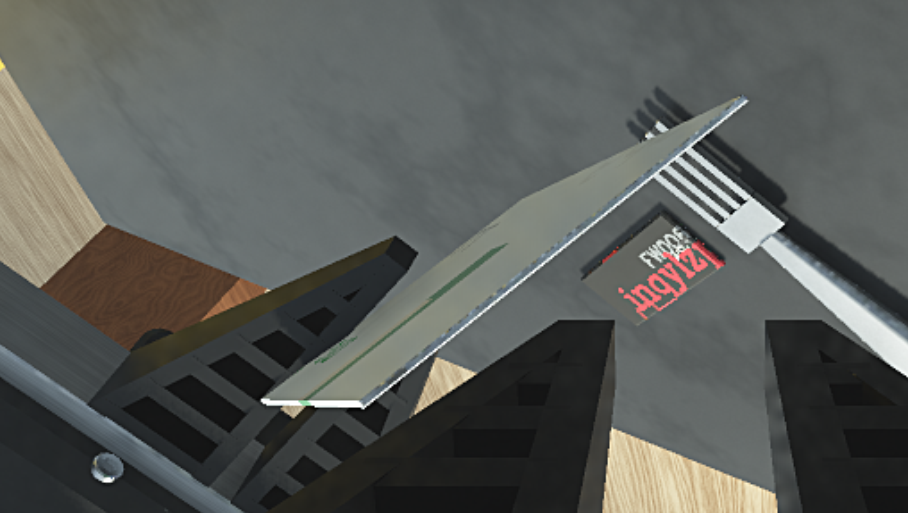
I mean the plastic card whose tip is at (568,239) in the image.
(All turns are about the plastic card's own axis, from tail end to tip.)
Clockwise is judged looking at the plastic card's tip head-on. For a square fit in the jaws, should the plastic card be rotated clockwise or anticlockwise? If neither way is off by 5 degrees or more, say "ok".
anticlockwise
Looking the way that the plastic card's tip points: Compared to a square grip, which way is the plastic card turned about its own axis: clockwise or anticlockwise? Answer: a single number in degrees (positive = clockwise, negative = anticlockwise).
-15
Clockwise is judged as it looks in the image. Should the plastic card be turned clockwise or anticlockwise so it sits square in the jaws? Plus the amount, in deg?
15 degrees anticlockwise
